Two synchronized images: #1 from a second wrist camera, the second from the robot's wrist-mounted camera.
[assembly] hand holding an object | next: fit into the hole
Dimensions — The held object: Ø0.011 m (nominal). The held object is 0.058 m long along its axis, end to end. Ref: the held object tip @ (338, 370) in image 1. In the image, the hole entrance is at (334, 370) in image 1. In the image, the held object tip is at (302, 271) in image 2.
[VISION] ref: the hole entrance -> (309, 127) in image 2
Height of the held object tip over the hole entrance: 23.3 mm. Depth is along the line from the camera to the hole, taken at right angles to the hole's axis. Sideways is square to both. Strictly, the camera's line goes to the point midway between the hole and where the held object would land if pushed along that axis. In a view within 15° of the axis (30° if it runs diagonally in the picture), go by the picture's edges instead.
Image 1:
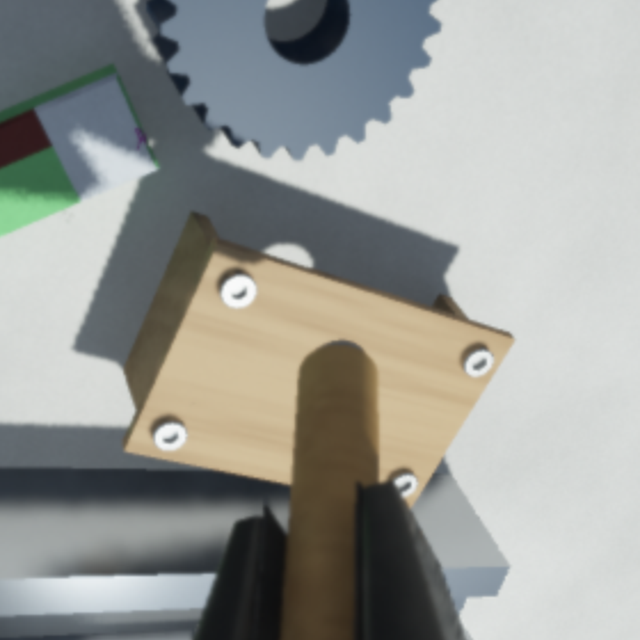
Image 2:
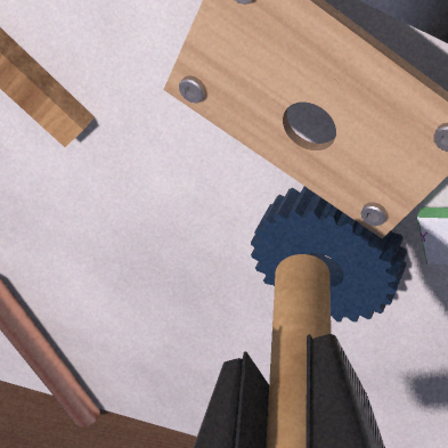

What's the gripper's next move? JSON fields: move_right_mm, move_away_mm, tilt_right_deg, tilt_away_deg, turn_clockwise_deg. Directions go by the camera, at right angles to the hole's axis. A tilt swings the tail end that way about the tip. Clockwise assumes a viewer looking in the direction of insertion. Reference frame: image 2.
{"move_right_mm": -12.5, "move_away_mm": -13.2, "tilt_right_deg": -16, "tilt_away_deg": 13, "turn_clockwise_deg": 0}
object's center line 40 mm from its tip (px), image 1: (331, 606)
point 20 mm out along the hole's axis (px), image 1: (376, 442)
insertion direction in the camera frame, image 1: [-0.32, -0.61, 0.72]
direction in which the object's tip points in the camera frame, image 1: [0.01, -0.73, 0.69]
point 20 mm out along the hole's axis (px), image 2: (273, 190)
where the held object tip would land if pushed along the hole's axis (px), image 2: (339, 197)
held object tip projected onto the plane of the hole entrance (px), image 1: (289, 288)
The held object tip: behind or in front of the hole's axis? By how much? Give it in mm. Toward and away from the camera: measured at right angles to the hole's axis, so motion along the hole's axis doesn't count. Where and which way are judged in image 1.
in front, 18.2 mm
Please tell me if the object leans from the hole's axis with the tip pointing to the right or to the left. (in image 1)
right
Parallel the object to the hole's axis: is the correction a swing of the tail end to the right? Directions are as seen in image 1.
yes
